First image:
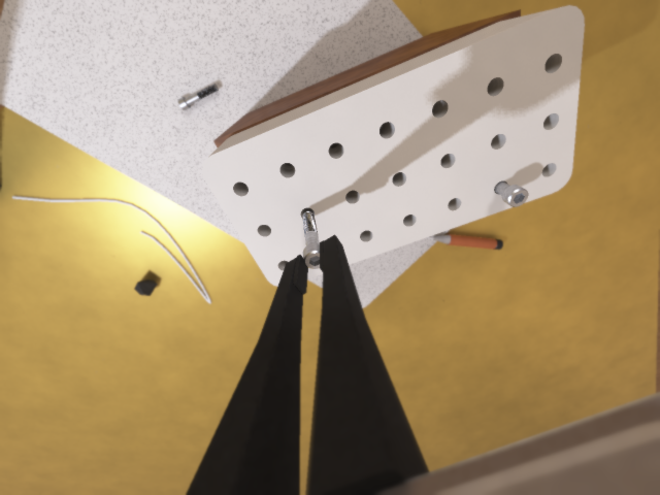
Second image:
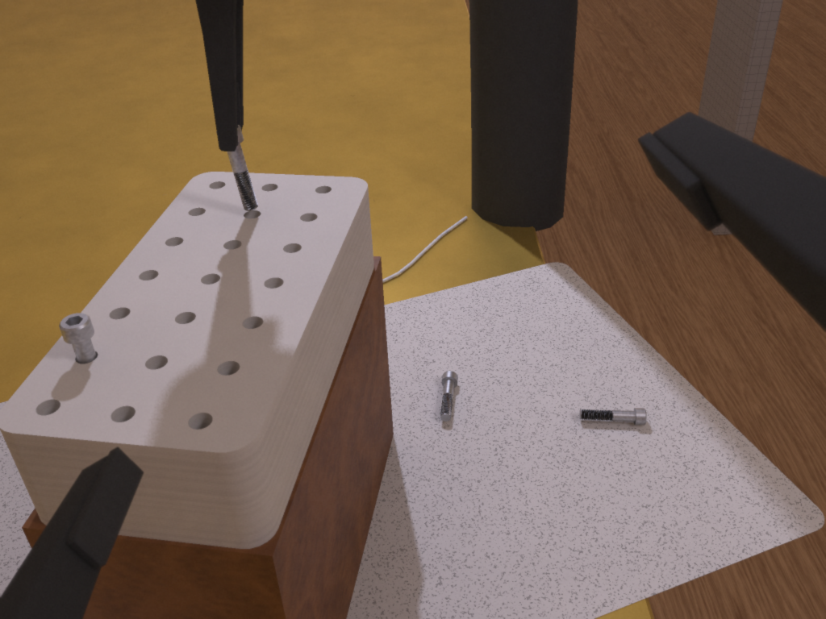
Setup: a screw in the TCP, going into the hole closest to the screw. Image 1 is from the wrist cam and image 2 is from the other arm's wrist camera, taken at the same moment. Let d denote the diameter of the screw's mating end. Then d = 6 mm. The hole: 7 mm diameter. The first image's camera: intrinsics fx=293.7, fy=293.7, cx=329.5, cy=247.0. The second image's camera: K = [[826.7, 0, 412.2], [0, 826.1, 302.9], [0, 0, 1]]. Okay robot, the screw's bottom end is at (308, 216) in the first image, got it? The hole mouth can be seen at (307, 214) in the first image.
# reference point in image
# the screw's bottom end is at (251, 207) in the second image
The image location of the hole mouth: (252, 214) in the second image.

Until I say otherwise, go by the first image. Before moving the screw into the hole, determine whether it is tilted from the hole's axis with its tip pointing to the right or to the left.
Left
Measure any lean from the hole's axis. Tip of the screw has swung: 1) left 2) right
1
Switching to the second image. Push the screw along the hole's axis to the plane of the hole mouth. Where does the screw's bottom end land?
(252, 214)
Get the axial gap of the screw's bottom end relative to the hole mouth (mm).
3 mm
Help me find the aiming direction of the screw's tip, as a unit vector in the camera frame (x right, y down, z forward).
[0.14, 0.80, 0.58]
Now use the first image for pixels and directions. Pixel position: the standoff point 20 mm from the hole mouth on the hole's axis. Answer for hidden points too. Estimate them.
(308, 233)
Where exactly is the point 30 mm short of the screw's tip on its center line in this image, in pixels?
(314, 253)
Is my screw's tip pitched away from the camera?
No.
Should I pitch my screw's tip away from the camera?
Yes.
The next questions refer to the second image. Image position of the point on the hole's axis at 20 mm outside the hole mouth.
(244, 169)
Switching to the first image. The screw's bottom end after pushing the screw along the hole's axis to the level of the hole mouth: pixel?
(308, 213)
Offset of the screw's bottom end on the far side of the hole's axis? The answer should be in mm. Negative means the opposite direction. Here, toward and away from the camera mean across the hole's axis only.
0
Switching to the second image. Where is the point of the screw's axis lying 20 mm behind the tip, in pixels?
(238, 163)
